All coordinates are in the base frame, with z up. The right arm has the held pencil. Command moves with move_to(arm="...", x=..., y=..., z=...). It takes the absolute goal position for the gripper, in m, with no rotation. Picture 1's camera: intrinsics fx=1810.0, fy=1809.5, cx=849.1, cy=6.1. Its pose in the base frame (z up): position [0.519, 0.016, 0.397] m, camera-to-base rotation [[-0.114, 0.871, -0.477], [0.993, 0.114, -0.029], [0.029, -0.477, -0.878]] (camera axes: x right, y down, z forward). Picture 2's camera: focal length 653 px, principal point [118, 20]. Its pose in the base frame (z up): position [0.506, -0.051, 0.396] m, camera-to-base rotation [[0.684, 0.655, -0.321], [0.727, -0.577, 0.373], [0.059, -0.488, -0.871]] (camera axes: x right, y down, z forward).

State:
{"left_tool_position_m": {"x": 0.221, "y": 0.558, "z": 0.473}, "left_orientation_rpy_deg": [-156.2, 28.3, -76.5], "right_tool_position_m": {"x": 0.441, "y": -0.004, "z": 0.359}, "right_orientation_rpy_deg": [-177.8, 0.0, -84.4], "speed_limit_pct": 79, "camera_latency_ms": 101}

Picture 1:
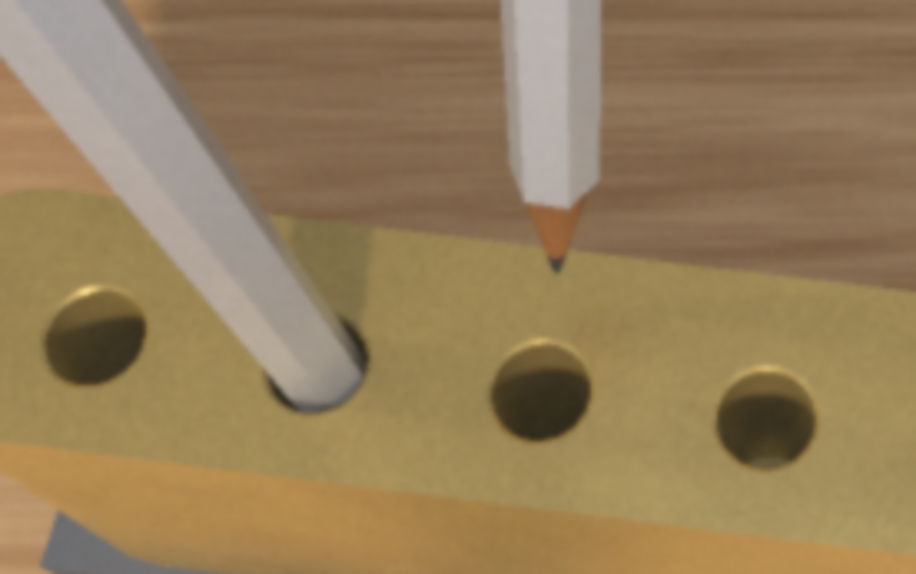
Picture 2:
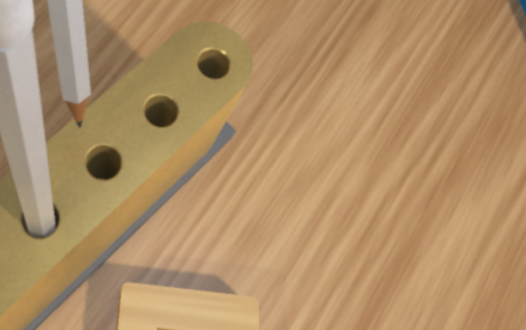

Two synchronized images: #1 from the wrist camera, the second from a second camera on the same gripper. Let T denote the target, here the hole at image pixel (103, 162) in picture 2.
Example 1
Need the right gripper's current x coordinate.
0.441 m
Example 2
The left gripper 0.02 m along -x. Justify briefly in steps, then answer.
Now at {"x": 0.221, "y": 0.558, "z": 0.473}
Move by {"x": -0.020, "y": 0.000, "z": 0.000}
x: 0.221 - 0.020 = 0.201
y: 0.558 + 0.000 = 0.558
z: 0.473 + 0.000 = 0.473
Answer: move_to(arm="left", x=0.201, y=0.558, z=0.473)
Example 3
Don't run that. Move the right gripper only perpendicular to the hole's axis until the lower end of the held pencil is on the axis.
move_to(arm="right", x=0.450, y=-0.004, z=0.359)
